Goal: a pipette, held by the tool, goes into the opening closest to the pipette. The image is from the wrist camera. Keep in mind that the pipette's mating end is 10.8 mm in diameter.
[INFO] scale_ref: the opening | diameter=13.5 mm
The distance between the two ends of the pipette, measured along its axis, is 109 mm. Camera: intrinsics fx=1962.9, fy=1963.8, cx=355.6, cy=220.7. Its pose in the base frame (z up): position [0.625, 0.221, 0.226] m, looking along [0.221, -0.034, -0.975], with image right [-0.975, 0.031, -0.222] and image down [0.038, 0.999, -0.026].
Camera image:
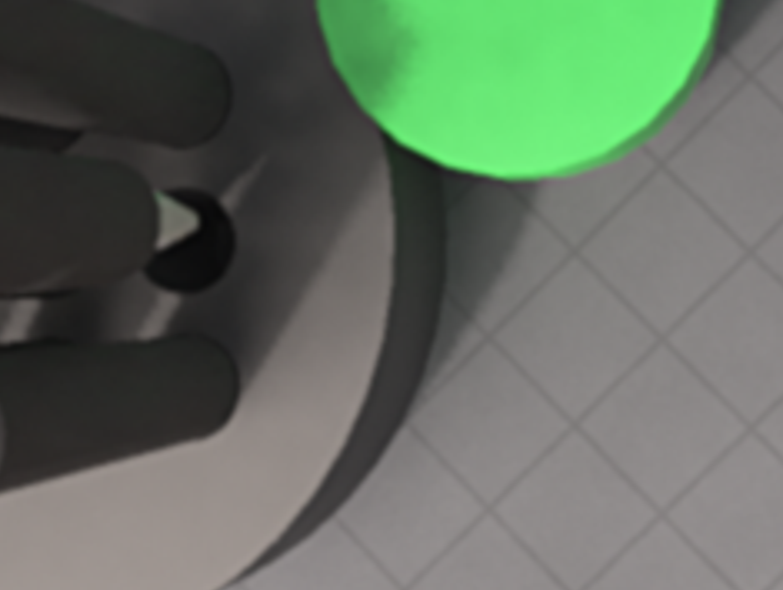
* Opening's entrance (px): (184, 241)
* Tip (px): (188, 221)
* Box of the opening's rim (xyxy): [133, 187, 236, 295]
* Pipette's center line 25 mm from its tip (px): (131, 221)
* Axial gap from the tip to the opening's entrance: 0.0013 m
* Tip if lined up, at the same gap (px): (181, 241)
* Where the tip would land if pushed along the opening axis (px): (191, 221)
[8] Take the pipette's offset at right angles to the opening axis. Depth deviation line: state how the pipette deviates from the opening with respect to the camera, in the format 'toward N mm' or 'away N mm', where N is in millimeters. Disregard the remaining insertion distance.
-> toward 0.8 mm
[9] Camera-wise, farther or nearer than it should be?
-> Nearer
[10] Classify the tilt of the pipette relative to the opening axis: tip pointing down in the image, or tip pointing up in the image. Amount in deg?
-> 1° up
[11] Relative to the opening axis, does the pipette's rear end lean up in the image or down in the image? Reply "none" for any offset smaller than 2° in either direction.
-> none
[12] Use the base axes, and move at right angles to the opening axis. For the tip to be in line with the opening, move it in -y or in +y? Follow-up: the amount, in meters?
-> 0.0024 m +y
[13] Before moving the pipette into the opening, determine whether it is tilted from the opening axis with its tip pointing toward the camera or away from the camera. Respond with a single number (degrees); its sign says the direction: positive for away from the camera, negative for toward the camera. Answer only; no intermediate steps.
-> 3
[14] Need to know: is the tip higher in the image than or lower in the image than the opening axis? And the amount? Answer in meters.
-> 0.0025 m higher
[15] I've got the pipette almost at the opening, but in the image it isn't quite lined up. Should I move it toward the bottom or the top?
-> bottom
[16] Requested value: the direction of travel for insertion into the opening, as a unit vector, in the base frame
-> [0.00, 0.00, -1.00]
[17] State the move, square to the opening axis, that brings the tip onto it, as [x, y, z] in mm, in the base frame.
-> [1.1, 2.4, 0.0]
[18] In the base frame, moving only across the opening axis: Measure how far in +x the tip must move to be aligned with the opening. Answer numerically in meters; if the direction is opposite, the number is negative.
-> 0.0011
